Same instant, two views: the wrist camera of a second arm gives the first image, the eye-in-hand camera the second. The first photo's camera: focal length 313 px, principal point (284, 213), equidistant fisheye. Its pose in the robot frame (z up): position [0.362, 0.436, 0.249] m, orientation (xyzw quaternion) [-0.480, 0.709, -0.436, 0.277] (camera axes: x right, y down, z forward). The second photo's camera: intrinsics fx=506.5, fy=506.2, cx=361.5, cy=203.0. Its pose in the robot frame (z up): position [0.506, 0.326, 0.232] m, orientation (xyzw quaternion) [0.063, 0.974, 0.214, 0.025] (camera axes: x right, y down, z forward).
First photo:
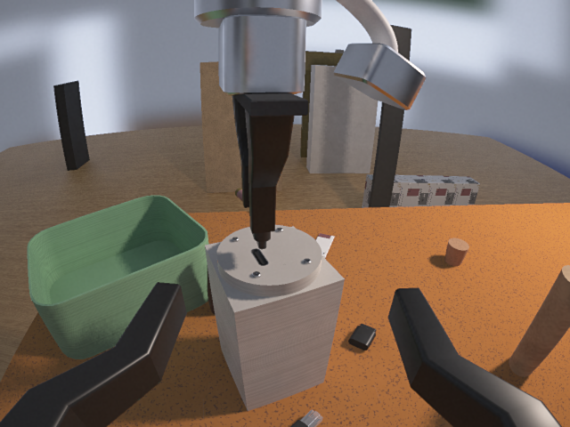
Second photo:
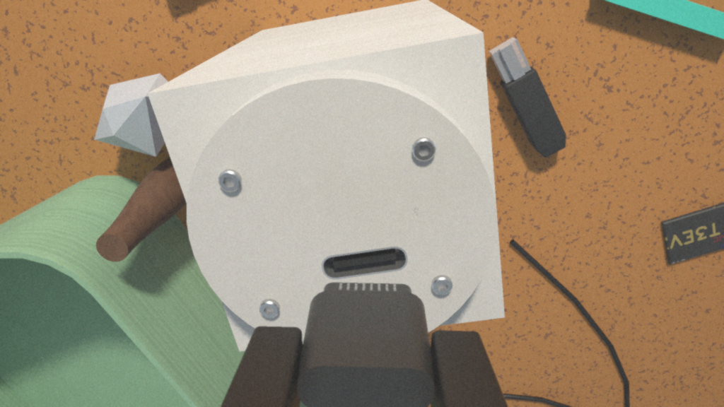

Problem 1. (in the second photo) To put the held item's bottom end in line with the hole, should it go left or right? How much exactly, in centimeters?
left, 0.08 cm
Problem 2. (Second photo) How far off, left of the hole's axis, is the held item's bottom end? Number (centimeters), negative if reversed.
-0.08
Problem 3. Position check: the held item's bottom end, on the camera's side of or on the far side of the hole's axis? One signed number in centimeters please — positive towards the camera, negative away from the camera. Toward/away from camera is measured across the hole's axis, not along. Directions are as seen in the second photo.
0.06
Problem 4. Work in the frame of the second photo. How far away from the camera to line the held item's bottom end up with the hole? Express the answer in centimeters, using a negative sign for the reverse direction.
0.06
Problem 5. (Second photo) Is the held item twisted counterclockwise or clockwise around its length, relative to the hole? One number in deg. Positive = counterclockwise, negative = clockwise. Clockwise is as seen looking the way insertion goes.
-10.8
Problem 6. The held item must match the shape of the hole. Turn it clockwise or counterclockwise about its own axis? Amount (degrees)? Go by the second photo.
counterclockwise, 10.8°
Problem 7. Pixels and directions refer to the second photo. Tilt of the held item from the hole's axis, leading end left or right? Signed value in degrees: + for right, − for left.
0.0
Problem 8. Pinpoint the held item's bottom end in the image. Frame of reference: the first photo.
(260, 241)
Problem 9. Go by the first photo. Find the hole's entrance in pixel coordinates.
(259, 256)
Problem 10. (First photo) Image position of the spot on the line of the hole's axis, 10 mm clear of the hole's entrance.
(259, 243)
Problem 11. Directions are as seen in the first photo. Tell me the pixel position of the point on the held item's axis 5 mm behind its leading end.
(260, 234)
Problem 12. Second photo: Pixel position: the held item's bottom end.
(367, 292)
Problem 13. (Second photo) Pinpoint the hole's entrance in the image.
(364, 263)
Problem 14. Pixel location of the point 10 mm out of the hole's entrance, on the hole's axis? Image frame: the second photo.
(363, 288)
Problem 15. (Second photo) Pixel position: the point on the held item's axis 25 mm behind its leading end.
(365, 381)
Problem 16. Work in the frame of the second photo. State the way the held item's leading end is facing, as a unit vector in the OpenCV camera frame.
[0.02, -0.42, 0.91]
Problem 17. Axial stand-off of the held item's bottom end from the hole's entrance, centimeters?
1.23 cm
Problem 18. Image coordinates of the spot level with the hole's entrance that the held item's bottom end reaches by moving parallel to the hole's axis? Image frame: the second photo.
(368, 261)
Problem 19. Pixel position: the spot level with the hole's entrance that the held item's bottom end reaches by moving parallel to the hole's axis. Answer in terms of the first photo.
(260, 257)
